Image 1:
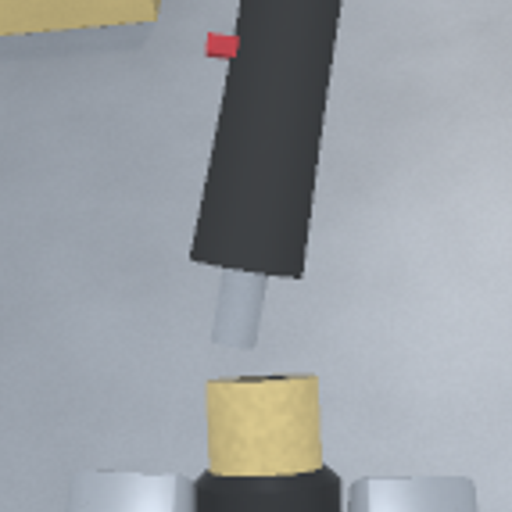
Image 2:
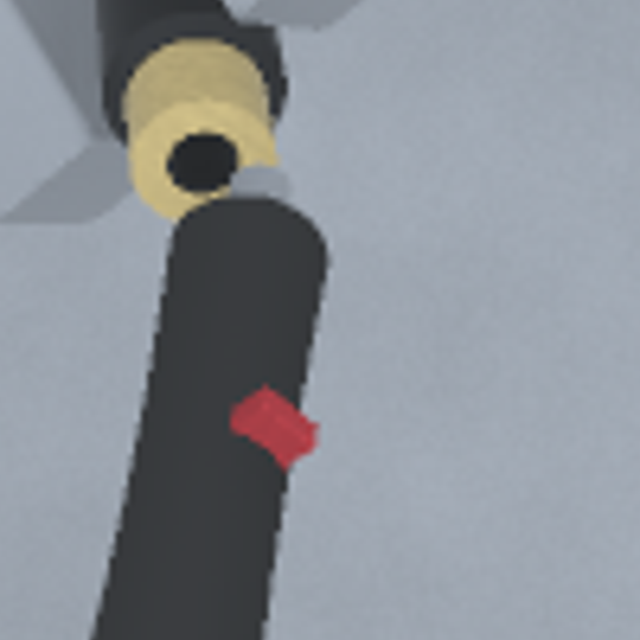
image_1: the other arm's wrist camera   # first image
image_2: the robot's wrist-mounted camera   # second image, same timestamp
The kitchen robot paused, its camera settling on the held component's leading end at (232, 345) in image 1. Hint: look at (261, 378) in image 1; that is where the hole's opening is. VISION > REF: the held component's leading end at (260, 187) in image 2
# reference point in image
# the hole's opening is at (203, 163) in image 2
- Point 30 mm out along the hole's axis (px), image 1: (245, 26)
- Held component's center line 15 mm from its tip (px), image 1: (262, 172)
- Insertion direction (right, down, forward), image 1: [0.05, 0.97, -0.24]
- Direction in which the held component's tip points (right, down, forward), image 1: [-0.17, 0.97, -0.17]
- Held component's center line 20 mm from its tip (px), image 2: (221, 407)
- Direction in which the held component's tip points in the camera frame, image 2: [0.19, -0.55, 0.81]
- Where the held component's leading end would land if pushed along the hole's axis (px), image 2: (257, 163)
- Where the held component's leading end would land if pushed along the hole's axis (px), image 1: (234, 378)
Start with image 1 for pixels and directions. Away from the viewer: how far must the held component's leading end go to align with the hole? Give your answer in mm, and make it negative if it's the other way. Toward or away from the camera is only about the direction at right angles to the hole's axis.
-2.5
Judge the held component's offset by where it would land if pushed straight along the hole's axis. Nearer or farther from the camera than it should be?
farther
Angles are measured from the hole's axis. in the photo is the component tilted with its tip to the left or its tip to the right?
left
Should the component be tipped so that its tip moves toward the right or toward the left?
Its tip should move toward the right.
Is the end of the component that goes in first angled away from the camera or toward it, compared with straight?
away
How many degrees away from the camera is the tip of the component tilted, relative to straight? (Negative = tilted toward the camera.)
3.8°
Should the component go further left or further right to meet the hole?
right
